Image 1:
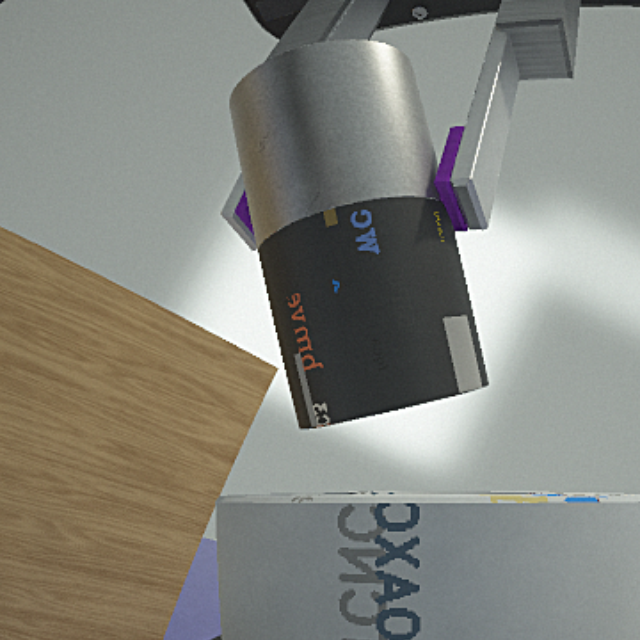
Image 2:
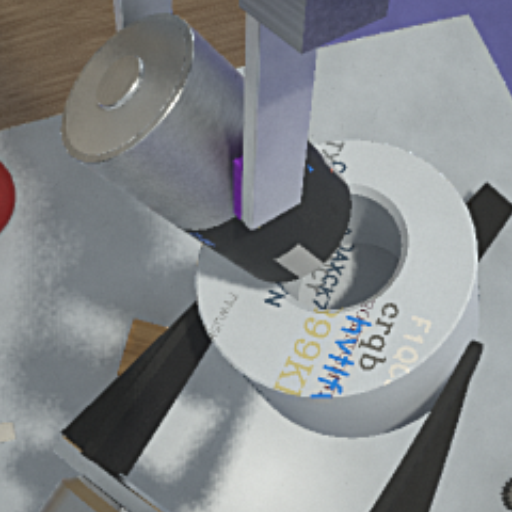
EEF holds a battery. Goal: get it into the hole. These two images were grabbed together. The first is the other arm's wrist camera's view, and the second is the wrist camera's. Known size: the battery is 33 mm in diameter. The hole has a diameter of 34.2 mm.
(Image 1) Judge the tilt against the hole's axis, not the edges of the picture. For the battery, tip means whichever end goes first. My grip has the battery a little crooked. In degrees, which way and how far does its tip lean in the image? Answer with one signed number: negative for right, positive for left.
-13°
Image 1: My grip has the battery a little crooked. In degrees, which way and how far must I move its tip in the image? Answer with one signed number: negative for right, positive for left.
13°
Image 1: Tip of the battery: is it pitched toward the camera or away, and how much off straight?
Away, 10°
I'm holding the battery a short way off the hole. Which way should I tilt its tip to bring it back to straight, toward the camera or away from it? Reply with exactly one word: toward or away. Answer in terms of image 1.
toward
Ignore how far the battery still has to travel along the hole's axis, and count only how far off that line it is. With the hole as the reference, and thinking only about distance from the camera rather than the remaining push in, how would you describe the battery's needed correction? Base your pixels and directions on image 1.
Further from the camera
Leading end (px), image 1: (394, 406)
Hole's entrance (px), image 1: (434, 492)
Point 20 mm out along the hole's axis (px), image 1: (434, 380)
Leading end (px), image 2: (291, 219)
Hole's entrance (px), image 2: (334, 245)
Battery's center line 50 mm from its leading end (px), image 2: (159, 113)
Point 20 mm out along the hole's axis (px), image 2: (318, 204)
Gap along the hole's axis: 14.7 mm
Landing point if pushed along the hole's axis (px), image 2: (305, 248)
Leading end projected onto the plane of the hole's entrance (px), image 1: (394, 493)
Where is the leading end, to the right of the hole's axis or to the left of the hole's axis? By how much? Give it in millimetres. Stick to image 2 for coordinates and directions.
Left, 7.3 mm
